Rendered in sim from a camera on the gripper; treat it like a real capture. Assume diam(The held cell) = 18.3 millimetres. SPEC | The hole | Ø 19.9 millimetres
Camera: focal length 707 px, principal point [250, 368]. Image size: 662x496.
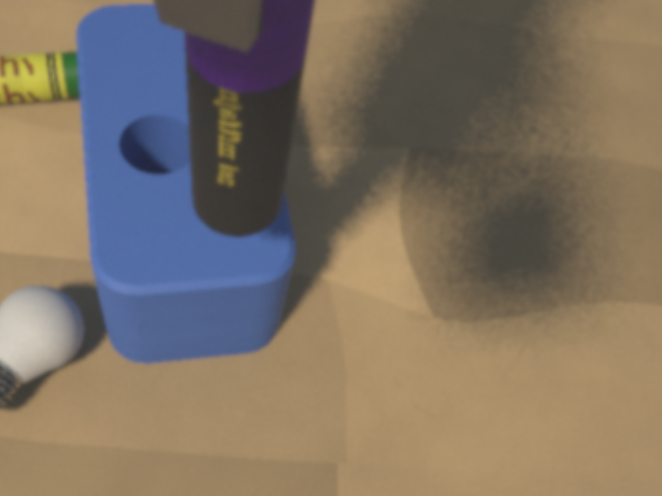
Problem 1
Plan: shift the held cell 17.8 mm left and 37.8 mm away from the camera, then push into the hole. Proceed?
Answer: Not yet. Tilt the held cell's top 5° away from the camera, pivoting on its tip. Then make that move, and slide it straight in.
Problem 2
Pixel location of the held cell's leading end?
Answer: [236, 198]
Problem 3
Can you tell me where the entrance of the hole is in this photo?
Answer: [158, 143]
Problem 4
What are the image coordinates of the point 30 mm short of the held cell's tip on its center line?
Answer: [243, 93]
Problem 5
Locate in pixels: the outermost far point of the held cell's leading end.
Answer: [235, 160]
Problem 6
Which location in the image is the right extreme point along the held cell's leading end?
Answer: [281, 198]
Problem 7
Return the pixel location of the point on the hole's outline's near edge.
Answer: [157, 174]
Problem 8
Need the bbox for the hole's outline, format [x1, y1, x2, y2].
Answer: [119, 114, 196, 174]
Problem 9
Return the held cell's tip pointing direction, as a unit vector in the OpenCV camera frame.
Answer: [-0.05, 0.34, 0.94]
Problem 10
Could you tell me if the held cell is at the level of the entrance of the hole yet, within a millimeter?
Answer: no
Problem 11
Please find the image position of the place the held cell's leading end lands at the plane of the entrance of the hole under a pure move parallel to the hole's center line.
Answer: [230, 270]
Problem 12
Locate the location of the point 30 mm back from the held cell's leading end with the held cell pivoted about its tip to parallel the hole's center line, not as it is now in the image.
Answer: [247, 82]
